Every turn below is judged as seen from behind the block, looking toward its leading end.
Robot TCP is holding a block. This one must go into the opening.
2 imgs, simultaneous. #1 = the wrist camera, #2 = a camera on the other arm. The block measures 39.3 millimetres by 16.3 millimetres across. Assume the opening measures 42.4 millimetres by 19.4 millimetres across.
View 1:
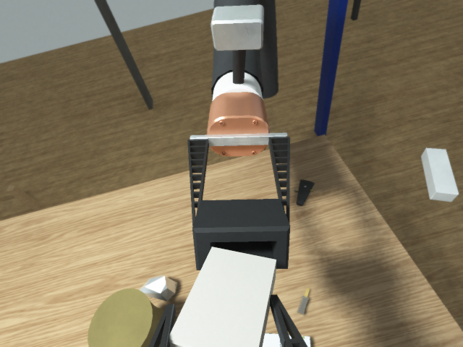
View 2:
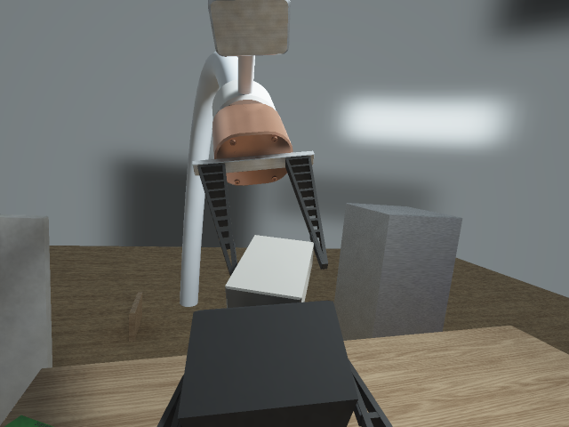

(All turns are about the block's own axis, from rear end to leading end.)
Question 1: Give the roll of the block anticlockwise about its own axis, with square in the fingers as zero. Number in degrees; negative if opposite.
4
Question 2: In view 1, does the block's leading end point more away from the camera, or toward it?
Away
